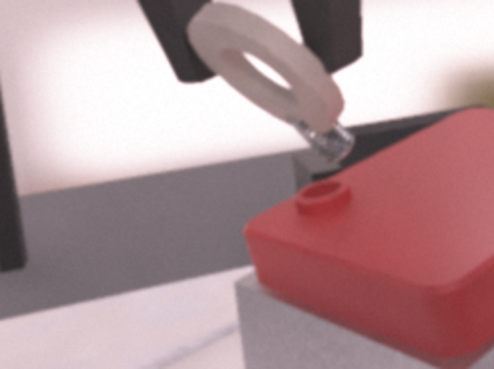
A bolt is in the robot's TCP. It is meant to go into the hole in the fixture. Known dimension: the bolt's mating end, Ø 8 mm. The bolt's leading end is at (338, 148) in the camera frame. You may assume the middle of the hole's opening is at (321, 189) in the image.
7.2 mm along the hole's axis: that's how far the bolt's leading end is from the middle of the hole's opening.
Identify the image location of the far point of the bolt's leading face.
(333, 139)
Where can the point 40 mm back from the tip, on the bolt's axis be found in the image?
(216, 16)
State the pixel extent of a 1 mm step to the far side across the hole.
1.6
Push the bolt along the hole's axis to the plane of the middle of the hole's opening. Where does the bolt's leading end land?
(346, 179)
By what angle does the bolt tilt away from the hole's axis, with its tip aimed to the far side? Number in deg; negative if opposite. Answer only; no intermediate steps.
20.4
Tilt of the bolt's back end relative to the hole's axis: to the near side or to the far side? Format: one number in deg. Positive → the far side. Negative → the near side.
-20.4
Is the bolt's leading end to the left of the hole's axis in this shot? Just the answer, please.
no
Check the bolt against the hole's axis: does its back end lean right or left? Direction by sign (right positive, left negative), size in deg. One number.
-22.8
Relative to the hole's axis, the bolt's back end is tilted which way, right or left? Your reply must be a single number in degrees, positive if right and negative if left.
-22.8
